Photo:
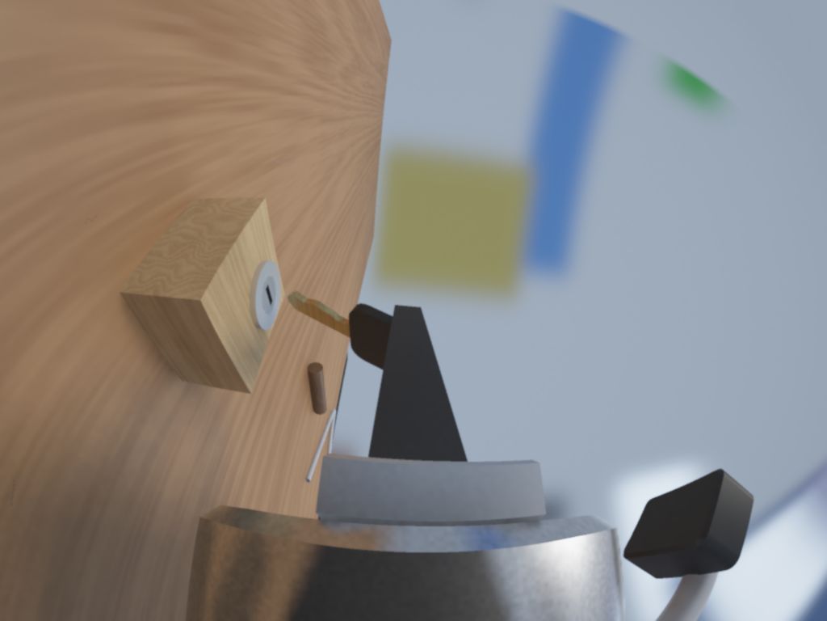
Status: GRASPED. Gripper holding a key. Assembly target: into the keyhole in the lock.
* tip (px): (289, 296)
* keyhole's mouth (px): (269, 295)
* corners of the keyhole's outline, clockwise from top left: (267, 283), (272, 300), (270, 306), (265, 289)
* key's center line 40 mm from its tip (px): (378, 341)
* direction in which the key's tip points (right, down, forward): [-0.89, -0.40, 0.22]
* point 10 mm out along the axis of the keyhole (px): (293, 297)
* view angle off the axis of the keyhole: 69 degrees
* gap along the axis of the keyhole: 8.1 mm
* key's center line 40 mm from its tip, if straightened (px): (392, 305)
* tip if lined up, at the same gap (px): (288, 296)
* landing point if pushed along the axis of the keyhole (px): (270, 294)

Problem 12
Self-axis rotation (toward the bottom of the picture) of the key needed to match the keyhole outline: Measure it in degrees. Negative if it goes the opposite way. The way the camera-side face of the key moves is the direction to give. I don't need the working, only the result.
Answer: 0

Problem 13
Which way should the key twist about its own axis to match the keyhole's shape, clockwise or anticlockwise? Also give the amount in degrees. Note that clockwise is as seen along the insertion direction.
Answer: 0 degrees

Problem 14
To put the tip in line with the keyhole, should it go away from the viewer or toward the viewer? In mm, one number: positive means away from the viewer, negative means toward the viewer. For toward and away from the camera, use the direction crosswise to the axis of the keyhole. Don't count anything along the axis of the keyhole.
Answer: -1.5

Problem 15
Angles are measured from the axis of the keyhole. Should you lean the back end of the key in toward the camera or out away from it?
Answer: away

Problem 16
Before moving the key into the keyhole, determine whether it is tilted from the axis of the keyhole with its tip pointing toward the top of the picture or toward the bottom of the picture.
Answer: up

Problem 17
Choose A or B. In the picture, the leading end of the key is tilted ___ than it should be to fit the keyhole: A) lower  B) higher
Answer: B
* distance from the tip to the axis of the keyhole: 1.5 mm
